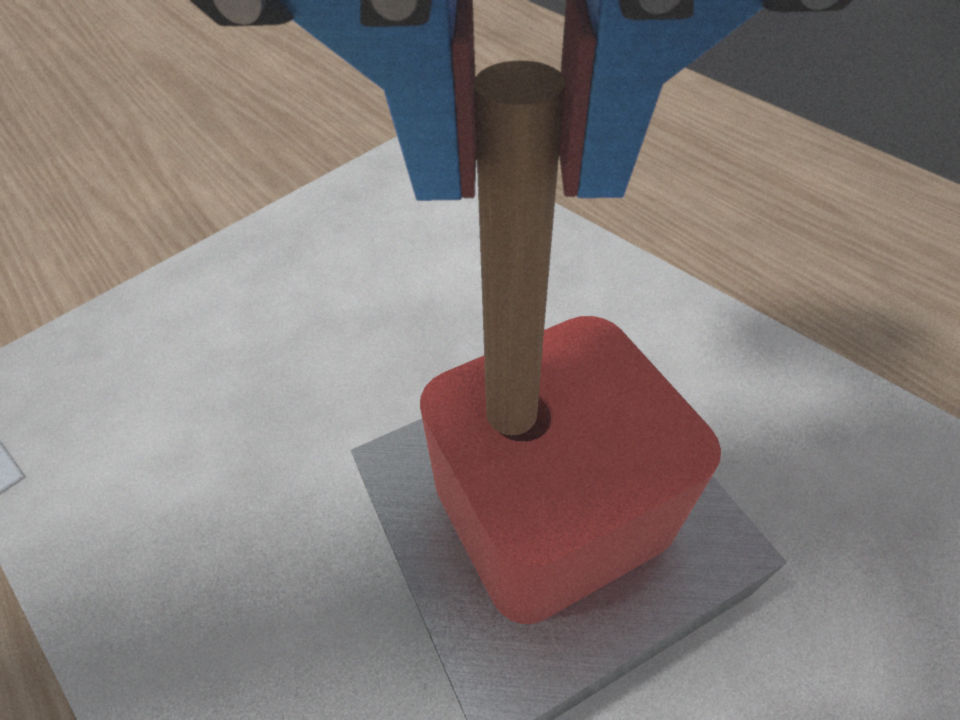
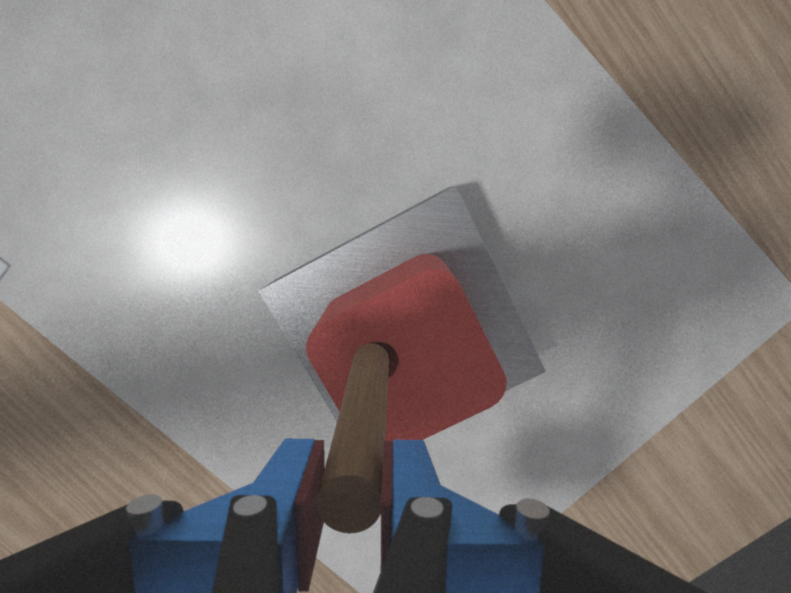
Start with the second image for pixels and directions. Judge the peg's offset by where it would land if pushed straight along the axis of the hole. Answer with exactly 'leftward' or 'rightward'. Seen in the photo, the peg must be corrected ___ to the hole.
rightward
